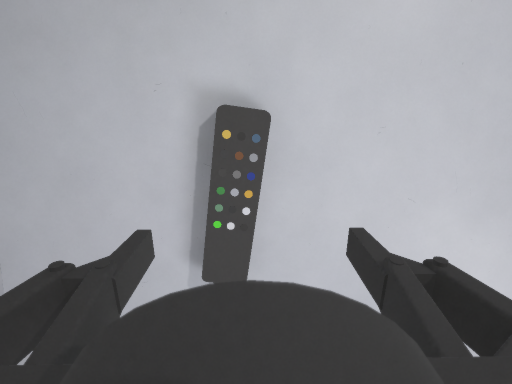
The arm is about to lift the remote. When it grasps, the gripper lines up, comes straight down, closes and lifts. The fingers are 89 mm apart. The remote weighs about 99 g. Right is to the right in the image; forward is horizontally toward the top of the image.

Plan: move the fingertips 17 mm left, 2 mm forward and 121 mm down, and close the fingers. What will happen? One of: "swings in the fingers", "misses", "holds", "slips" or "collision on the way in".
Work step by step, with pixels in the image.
Open fingertips: (179, 172) and (282, 172)
Their height above the table: 10 mm
Way in: clear.
The fingers overlap it by 7 mm from their tips.
Width at the pads: 44 mm
Once gripped, the pads press on it about 5° from head-on.
Weight: about 99 g
Center of mass: (233, 201), 28 mm horizontally from the middle of where it's gripped
The pads can hold that.
Answer: holds

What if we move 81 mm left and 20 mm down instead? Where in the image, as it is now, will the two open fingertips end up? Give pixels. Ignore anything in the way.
(8, 225) and (181, 224)

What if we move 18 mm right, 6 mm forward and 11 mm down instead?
(196, 220) and (377, 218)

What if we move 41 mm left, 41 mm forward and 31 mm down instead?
(83, 143) and (258, 142)

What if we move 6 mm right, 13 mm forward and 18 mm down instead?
(173, 202) and (350, 201)
